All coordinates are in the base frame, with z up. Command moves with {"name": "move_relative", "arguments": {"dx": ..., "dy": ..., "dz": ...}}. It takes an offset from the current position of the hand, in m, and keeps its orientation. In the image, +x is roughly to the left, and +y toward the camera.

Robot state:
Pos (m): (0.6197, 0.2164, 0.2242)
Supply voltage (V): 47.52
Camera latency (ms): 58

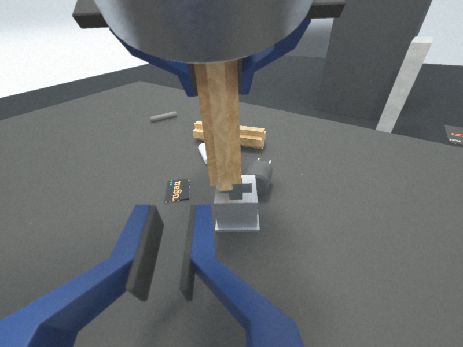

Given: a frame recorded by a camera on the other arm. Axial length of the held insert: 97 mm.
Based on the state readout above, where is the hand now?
(0.6197, 0.2164, 0.2242)
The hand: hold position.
{"name": "move_relative", "arguments": {"dx": 0.0000, "dy": 0.0000, "dz": 0.0000}}
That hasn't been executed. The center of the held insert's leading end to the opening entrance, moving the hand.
{"name": "move_relative", "arguments": {"dx": -0.0079, "dy": 0.0038, "dz": -0.0043}}
